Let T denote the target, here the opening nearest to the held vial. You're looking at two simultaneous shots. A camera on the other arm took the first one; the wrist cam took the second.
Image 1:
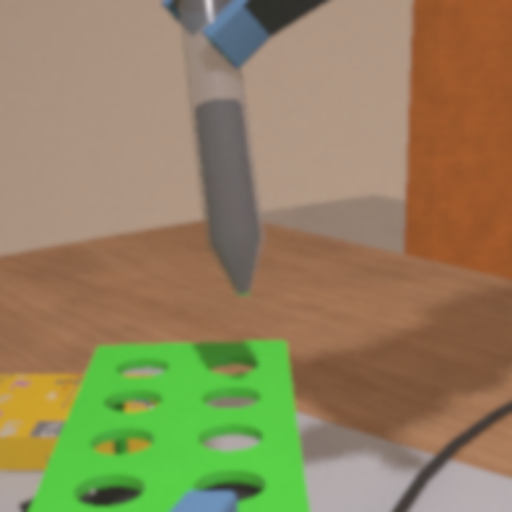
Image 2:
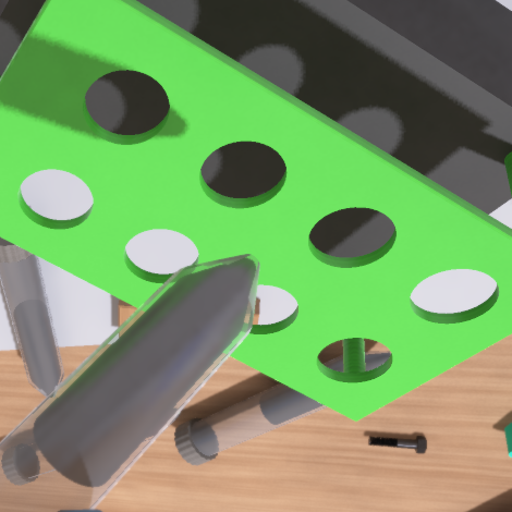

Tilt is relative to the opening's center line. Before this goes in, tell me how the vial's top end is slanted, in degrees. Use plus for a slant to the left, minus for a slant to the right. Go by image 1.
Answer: +7°
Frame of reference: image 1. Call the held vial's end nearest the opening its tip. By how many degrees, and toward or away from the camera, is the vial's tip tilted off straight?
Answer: 26 degrees, toward the camera.
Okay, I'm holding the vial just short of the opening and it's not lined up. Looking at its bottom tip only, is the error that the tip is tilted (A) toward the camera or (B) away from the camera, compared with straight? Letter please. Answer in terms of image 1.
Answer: A
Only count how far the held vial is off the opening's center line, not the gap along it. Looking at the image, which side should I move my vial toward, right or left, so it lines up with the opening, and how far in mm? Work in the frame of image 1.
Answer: Left, 4.2 mm
